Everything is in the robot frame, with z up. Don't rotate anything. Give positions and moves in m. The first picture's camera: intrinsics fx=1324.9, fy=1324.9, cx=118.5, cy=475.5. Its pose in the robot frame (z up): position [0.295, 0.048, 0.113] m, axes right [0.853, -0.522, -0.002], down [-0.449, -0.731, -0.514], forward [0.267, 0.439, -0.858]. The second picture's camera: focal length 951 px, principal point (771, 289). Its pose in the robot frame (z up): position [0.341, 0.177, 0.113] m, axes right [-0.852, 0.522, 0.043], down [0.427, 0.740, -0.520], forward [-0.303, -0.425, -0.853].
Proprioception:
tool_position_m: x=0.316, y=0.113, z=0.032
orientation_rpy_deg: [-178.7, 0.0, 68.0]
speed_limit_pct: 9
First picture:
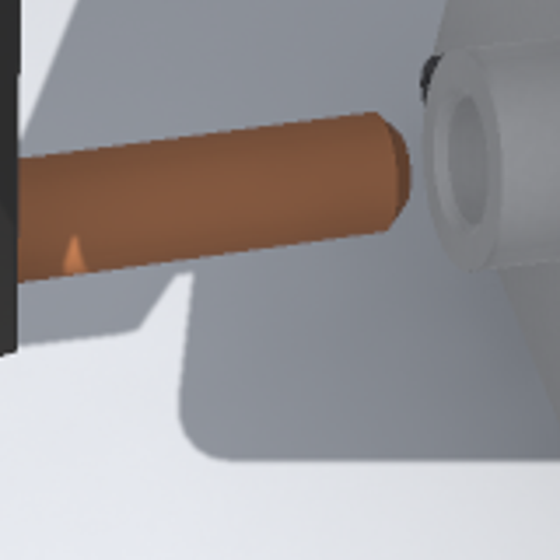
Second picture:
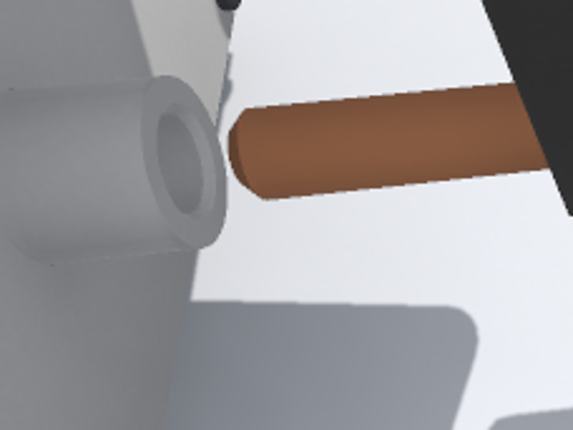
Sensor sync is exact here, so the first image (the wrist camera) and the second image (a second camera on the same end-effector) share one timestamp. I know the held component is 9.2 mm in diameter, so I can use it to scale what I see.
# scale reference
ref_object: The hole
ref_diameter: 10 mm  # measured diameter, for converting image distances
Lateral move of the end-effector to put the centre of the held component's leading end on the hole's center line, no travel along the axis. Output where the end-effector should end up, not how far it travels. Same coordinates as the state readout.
x=0.316, y=0.113, z=0.032
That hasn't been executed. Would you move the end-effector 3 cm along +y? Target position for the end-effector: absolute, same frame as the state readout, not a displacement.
x=0.316, y=0.143, z=0.032
